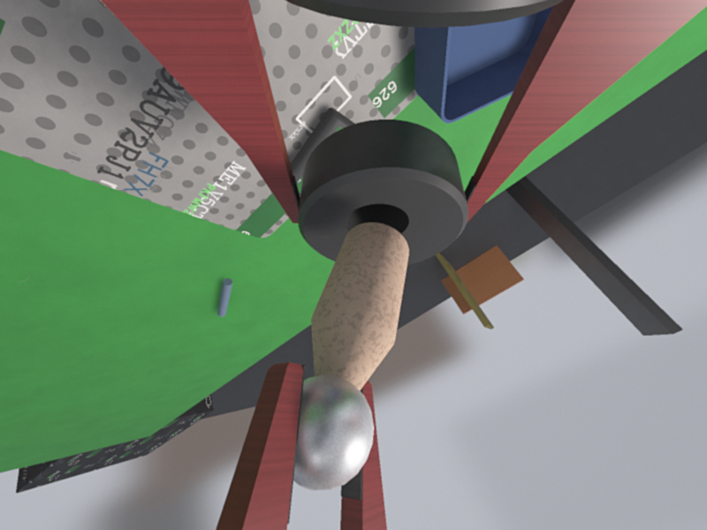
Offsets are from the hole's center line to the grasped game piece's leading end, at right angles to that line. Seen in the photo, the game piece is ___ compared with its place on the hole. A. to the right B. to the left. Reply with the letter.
B
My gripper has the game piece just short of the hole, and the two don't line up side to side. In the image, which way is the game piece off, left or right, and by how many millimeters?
Left, 0.8 mm
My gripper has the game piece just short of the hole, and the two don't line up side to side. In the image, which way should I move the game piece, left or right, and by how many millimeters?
Right, 0.8 mm
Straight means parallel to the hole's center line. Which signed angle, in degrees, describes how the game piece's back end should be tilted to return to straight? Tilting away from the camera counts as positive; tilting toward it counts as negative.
+19.5°
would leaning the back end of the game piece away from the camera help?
yes
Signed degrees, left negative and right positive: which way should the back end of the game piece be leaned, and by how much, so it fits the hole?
+12.0°
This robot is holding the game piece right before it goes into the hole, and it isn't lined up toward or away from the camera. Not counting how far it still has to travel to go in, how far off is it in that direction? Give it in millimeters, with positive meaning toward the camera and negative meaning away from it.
+3.1 mm
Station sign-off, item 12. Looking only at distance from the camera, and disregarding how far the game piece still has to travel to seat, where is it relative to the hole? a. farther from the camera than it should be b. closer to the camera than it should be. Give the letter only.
b
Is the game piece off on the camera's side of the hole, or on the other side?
the camera's side
